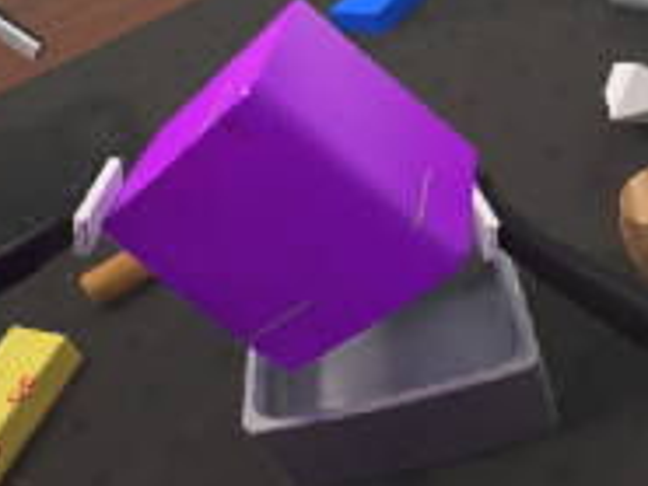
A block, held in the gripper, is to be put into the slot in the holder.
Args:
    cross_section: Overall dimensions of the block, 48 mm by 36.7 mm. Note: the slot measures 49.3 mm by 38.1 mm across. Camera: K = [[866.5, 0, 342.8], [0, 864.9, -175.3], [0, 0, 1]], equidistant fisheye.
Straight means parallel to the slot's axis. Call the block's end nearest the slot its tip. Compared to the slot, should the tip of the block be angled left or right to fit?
Left.
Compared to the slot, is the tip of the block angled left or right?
Right.
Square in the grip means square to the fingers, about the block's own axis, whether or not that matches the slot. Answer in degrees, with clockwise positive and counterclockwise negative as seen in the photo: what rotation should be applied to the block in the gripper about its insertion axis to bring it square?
-20°
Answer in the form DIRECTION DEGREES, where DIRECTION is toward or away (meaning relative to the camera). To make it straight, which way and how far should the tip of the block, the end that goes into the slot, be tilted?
away 18
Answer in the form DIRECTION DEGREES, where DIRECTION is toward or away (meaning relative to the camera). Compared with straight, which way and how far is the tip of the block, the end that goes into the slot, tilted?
toward 18
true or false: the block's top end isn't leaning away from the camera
false
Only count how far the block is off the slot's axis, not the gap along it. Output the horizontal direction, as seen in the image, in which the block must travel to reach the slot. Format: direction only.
left
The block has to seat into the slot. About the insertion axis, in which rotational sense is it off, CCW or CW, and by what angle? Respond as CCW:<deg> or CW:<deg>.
CW:9
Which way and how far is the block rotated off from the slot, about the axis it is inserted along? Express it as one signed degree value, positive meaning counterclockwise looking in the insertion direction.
-9°
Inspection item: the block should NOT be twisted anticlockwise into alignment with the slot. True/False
False
